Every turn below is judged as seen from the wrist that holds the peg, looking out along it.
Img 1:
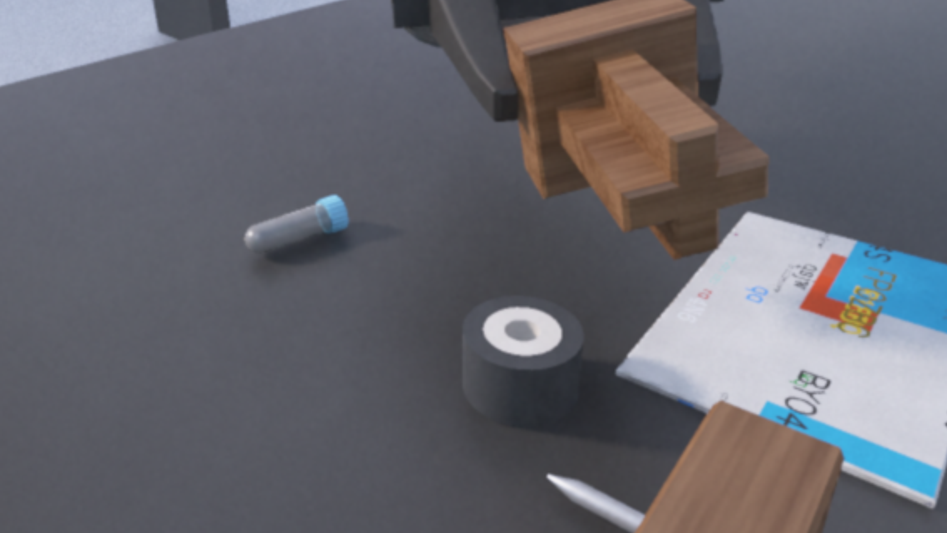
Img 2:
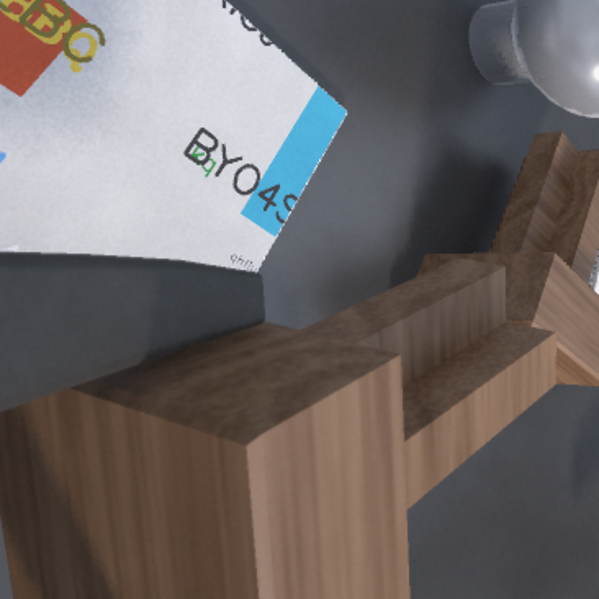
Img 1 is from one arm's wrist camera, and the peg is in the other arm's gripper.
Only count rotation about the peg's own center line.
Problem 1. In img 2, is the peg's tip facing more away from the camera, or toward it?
away
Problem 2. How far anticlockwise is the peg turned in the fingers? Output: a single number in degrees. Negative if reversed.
-8
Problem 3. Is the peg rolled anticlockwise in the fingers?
no
